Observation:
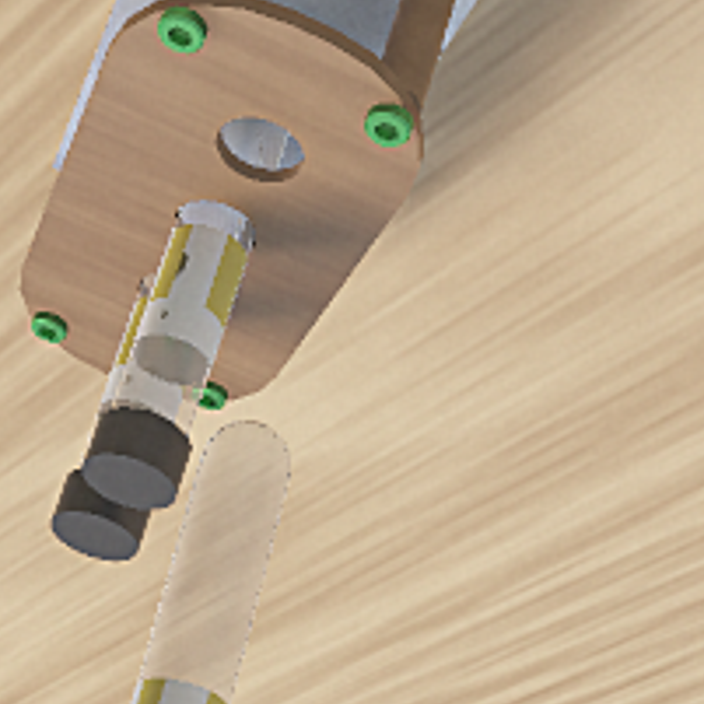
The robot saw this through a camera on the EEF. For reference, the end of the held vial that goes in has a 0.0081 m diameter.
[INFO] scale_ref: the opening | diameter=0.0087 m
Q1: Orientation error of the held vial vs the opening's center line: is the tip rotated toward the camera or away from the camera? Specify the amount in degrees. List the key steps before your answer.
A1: If it were straight, the held vial would be seen about 59° from end-on
It's seen about 60° from end-on
Its tail end leans 60 - 59 = 1° away from the camera, so its tip points toward the camera
=> toward, 1°
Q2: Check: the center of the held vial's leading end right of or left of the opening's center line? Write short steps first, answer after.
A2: Tip at [256, 428], opening at [259, 150]
Gap along the axis ≈ 30.1 mm
Pushed straight in, it lands at [342, 160]
Its miss has a component of 81.2 px right
Scale that way ≈ 10.53 px/mm
Offset = 81.2 / 10.53 = 7.7 mm
=> right
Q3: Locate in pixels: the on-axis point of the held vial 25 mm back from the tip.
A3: [187, 679]
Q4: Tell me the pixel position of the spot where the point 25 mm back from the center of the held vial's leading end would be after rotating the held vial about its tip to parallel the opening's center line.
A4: [177, 675]
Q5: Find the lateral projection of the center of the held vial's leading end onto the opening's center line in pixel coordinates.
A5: [170, 414]
